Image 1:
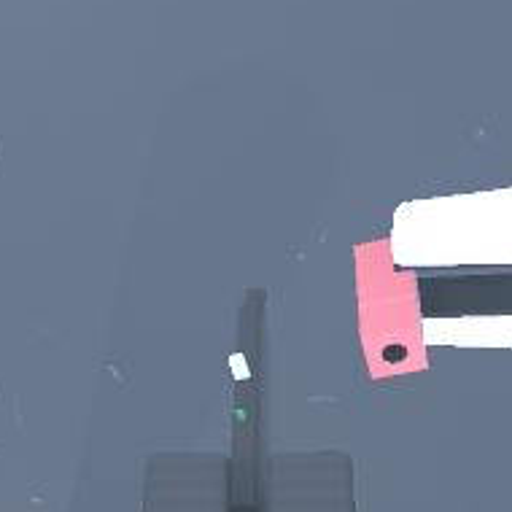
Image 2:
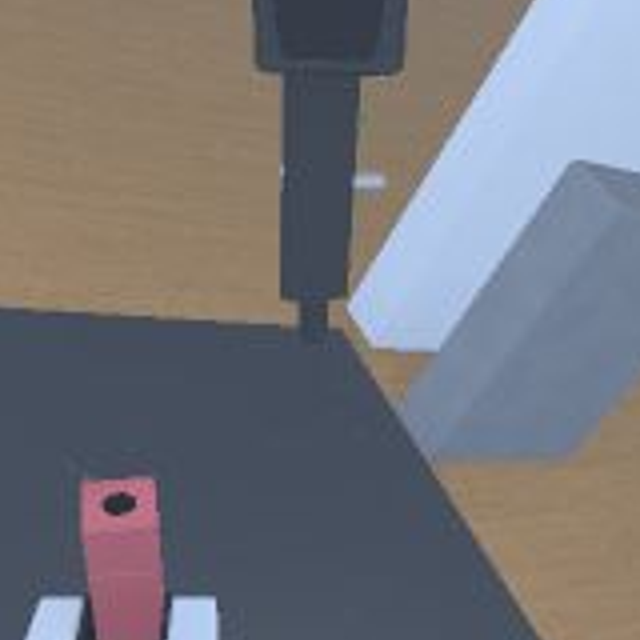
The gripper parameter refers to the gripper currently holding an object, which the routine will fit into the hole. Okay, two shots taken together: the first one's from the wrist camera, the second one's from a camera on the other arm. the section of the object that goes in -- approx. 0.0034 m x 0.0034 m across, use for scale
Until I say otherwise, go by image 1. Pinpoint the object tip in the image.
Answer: (255, 297)
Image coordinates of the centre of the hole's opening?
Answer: (394, 353)
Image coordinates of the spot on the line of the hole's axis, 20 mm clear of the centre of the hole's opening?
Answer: (403, 446)
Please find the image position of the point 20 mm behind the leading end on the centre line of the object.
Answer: (252, 397)
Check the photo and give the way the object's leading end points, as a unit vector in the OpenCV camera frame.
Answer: [0.09, -0.72, 0.69]
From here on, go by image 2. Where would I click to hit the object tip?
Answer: (311, 336)
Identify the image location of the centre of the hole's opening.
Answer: (118, 504)
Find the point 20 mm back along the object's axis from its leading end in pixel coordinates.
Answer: (317, 186)
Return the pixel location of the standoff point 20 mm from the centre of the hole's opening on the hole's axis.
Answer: (103, 365)
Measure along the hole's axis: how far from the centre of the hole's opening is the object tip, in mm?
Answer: 12 mm
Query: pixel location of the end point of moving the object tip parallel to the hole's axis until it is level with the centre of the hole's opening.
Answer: (308, 411)
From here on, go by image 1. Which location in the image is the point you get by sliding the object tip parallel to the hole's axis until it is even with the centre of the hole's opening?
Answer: (256, 246)
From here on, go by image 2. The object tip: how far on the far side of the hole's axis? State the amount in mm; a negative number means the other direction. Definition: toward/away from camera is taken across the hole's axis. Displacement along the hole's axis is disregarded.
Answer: 17
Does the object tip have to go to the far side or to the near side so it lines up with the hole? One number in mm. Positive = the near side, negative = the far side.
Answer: 17
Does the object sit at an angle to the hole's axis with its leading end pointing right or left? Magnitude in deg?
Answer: 0°
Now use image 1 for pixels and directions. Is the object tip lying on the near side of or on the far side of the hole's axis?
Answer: near side
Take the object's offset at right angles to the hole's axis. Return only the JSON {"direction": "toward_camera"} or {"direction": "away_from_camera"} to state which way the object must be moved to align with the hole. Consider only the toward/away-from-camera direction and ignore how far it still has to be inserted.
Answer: {"direction": "away_from_camera"}
